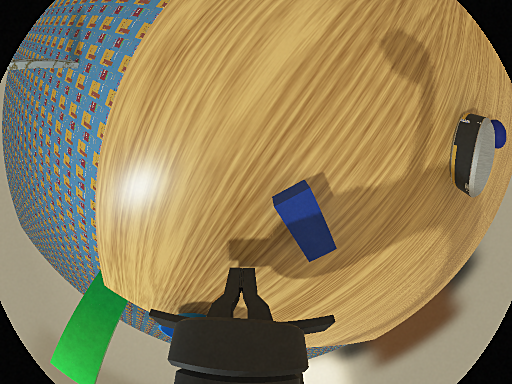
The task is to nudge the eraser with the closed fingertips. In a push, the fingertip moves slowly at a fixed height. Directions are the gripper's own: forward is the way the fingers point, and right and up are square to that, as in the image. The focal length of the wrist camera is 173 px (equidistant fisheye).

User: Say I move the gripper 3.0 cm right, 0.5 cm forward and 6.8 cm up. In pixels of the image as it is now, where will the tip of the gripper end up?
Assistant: (290, 193)

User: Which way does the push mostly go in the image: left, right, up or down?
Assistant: up

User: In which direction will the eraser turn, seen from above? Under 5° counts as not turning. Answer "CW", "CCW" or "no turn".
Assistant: CW

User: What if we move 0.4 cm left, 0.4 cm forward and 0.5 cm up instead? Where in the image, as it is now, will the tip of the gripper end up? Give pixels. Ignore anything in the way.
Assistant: (237, 263)
